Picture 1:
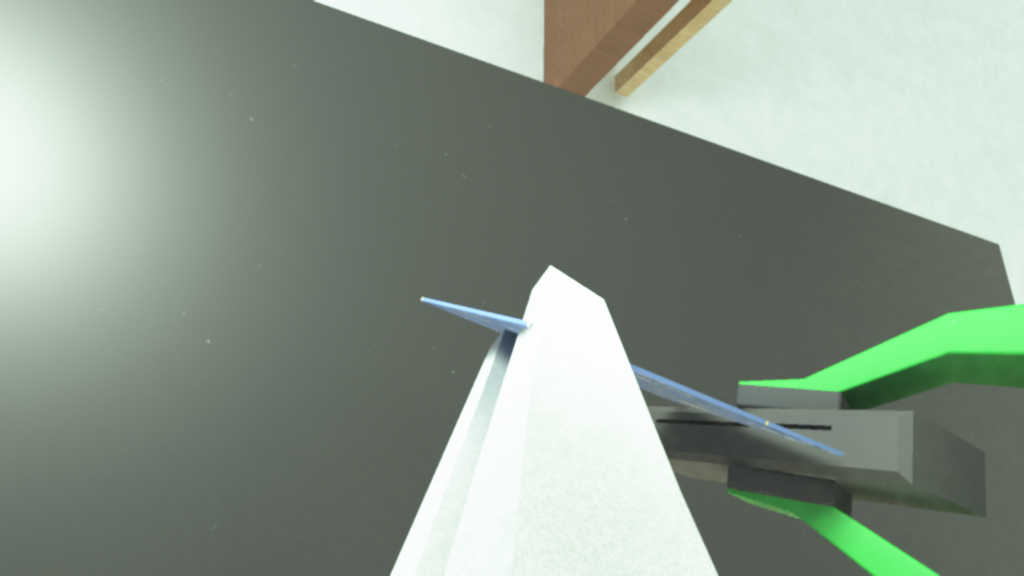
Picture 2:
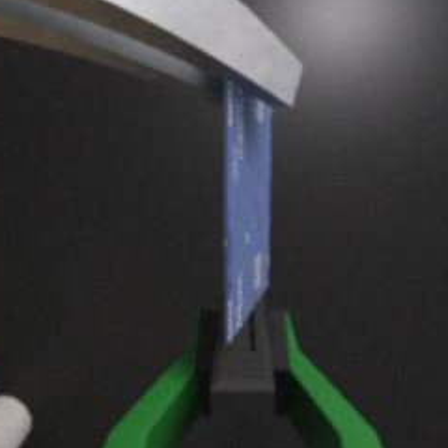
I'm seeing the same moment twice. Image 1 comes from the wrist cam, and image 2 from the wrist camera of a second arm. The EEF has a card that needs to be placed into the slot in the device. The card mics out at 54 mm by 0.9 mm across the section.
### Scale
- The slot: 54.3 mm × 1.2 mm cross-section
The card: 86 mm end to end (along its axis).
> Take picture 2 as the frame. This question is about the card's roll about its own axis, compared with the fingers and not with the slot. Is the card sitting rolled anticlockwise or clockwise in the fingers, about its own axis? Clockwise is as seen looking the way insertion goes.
anticlockwise
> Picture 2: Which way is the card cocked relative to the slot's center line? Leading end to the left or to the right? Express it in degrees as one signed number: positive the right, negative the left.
0
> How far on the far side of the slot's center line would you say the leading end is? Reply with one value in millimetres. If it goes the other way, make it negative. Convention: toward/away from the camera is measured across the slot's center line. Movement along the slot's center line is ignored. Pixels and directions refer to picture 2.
-6.6
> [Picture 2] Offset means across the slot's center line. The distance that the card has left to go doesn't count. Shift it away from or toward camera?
Away
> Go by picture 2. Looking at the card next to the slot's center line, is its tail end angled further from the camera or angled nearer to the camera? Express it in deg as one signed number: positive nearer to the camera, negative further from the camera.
-4
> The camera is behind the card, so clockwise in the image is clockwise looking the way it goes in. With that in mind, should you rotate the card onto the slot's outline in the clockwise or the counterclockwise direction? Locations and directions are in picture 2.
Rotate it in the counterclockwise direction.
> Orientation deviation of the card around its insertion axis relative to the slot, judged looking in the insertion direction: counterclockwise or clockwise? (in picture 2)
clockwise
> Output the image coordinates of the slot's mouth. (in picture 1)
x=732, y=423
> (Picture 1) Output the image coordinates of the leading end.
x=747, y=423
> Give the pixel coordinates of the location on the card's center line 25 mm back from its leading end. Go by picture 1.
x=679, y=396
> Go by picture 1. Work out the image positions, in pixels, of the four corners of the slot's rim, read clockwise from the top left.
x=659, y=418, x=827, y=425, x=827, y=430, x=658, y=422
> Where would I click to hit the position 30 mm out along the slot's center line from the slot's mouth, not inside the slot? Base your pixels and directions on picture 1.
x=658, y=392
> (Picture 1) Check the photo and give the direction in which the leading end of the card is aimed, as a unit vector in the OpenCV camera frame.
[0.82, 0.36, 0.44]
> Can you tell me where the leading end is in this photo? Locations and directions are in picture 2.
x=250, y=310
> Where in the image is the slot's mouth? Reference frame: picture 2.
x=251, y=310
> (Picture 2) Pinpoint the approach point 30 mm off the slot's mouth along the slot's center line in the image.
x=252, y=221
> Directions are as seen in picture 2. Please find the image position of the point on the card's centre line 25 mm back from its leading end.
x=251, y=231
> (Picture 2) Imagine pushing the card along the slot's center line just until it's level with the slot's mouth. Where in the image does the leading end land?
x=250, y=318
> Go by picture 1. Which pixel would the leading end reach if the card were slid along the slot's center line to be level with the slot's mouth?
x=753, y=426
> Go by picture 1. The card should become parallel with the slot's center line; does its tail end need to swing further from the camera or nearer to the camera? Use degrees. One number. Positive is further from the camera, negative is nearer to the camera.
-4
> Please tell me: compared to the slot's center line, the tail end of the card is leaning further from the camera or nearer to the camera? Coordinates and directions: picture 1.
further
